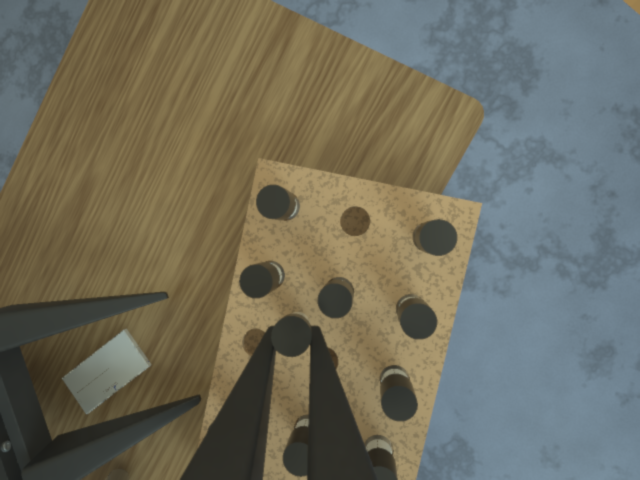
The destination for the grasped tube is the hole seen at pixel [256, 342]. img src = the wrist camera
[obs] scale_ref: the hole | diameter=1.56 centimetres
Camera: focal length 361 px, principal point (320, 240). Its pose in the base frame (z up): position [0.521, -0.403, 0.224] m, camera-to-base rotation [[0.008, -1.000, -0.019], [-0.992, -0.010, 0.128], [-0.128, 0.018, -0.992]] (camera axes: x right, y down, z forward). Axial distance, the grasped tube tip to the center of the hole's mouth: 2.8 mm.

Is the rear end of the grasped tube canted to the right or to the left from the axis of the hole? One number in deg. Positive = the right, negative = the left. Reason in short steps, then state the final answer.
Tip at (297, 324)
30 mm back along its center line: (293, 331)
If it were straight, that would be at (284, 341)
The difference has a component of 9.2 px to the right
At about 2.23 px/mm, that's 9.2 / 2.23 = 4.1 mm
Its rear end leans asin(4.1 / 30) = 8° that way, so its tip points to the left
Answer: 8

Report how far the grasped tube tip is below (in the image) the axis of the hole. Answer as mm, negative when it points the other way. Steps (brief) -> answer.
Tip at (297, 324), hole at (256, 342)
Gap along the axis ≈ 2.8 mm
Pushed straight in, it lands at (298, 323)
Its miss has a component of 21.1 px toward the top of the picture
Scale that way ≈ 1.86 px/mm
Offset = 21.1 / 1.86 = 11.3 mm
Answer: -11.3

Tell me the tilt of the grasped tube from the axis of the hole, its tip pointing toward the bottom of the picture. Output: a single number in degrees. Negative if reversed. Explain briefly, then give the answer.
Tip at (297, 324)
30 mm back along its center line: (293, 331)
If it were straight, that would be at (284, 341)
The difference has a component of 10.2 px toward the top of the picture
At about 2.26 px/mm, that's 10.2 / 2.26 = 4.5 mm
Its rear end leans asin(4.5 / 30) = 9° that way, so its tip points toward the bottom of the picture
Answer: 9

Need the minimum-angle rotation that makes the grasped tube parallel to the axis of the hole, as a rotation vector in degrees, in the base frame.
[-8, -9, 0]

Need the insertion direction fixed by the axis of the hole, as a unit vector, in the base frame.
[0.00, 0.00, -1.00]

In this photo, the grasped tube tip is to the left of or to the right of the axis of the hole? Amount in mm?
23.2 mm right

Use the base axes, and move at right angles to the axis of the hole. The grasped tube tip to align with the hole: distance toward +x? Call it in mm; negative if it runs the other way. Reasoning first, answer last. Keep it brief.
Move to the right ≈ -23.2 mm, along [0.01, -1.00, 0.00]
Move toward the bottom of the picture ≈ 11.3 mm, along [-1.00, -0.01, 0.00]
x: -23.2 × 0.01 + 11.3 × -1.0 = -11.5 mm
Answer: -11.5

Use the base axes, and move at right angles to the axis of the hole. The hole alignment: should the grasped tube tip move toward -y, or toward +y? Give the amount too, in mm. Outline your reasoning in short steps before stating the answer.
Move to the right ≈ -23.2 mm, along [0.01, -1.00, 0.00]
Move toward the bottom of the picture ≈ 11.3 mm, along [-1.00, -0.01, 0.00]
y: -23.2 × -1.0 + 11.3 × -0.01 = 23.1 mm
Answer: 23.1 mm +y

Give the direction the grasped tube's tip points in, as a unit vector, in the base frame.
[-0.15, 0.14, -0.98]
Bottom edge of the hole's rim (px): (256, 357)
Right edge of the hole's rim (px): (270, 343)
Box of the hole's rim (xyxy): [242, 328, 270, 357]
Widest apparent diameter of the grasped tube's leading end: 23 px
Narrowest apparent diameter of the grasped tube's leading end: 23 px
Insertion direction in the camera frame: [0.13, -0.02, 0.99]
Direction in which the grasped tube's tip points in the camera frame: [-0.01, 0.13, 0.99]
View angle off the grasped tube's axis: 6 deg
